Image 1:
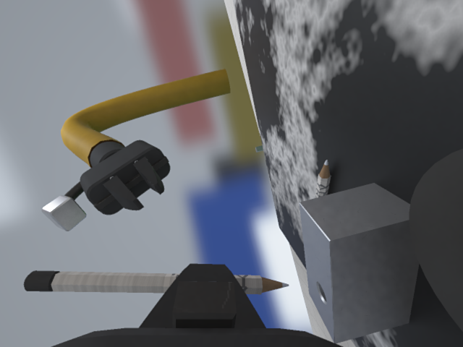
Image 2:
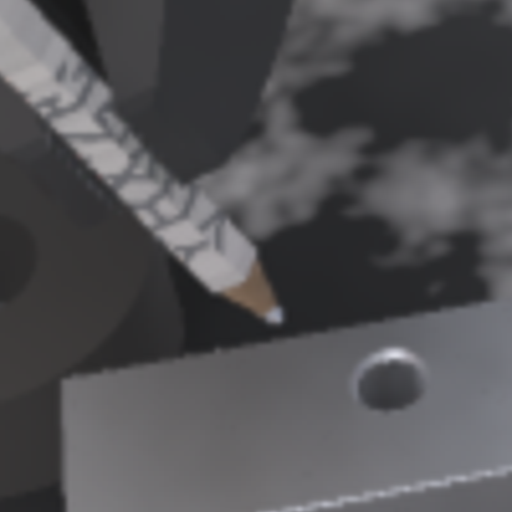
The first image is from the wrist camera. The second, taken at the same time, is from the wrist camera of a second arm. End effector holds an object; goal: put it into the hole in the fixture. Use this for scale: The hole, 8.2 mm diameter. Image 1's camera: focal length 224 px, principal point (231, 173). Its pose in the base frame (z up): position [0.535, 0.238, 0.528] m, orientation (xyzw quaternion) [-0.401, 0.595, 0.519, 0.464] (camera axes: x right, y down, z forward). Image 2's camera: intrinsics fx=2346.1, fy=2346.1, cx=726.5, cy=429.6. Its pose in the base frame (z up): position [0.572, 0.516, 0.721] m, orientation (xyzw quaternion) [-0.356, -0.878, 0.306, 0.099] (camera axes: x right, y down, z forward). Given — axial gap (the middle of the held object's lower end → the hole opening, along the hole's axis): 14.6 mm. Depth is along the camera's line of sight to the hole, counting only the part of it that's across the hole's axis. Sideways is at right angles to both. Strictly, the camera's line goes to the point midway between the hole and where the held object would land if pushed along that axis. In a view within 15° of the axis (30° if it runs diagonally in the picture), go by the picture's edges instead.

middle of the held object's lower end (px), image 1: (288, 285)
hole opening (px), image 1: (321, 292)
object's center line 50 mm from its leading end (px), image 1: (174, 283)
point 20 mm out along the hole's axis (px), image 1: (280, 304)
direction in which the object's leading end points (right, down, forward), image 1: [0.99, 0.06, 0.08]
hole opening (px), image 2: (389, 381)
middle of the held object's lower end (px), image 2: (280, 320)
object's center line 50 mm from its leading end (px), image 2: (43, 68)
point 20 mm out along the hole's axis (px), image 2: (362, 273)
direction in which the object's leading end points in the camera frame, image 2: [0.32, 0.47, 0.83]
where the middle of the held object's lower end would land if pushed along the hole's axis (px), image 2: (303, 396)
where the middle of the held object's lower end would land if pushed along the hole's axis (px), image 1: (320, 276)
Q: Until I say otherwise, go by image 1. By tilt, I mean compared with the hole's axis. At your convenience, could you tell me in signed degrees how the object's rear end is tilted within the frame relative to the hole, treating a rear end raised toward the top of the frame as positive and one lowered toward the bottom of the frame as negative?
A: +13°
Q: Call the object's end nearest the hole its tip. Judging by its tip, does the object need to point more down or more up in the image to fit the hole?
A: up
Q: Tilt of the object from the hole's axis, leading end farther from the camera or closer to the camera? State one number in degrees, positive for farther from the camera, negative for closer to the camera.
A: 12
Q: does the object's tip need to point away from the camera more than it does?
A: no
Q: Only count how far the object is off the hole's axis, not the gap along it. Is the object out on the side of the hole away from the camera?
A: No
